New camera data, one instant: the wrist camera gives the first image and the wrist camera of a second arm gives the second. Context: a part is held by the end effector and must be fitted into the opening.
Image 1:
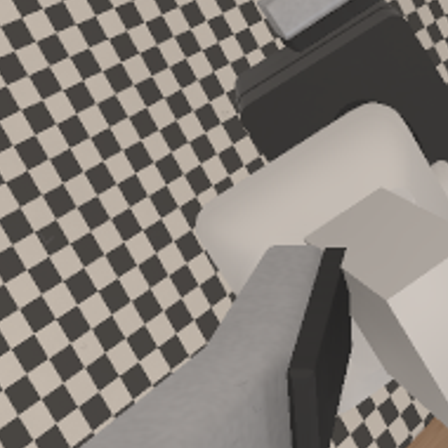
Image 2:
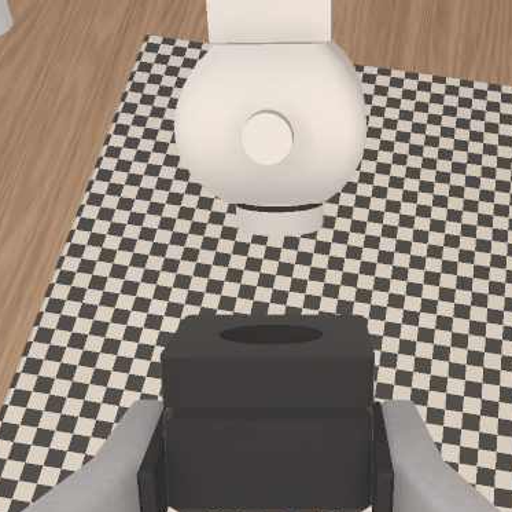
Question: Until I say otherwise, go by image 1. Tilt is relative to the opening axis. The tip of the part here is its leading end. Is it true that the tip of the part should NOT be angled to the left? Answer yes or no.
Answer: yes
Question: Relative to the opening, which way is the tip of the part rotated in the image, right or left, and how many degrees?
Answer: Left, 12 degrees
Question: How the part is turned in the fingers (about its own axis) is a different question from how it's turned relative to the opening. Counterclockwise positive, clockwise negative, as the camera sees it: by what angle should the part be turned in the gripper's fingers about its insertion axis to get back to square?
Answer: -30°
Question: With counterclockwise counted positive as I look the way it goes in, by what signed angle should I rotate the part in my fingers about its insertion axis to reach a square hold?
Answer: -30°
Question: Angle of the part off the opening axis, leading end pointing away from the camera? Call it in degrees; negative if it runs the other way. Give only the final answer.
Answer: 1
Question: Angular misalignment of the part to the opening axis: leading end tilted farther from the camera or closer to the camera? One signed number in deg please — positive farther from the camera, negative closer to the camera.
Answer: 1
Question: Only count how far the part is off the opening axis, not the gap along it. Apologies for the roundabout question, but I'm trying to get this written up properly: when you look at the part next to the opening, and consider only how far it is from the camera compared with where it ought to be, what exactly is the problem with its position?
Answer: It's too far from the camera
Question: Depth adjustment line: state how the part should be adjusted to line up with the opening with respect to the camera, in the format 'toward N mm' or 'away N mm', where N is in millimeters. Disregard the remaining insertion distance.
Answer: toward 1 mm
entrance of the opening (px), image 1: [378, 153]
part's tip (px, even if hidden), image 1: [309, 227]
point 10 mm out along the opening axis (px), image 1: [389, 173]
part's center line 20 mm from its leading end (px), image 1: [359, 263]
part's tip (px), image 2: [280, 227]
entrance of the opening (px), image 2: [271, 334]
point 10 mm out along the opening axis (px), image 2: [270, 268]
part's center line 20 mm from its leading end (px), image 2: [275, 97]
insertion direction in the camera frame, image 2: [0.00, 0.97, 0.26]
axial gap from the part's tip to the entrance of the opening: 15 mm
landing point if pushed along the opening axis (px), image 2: [281, 315]
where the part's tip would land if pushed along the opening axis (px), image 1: [299, 195]
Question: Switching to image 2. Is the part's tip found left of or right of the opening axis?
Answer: right
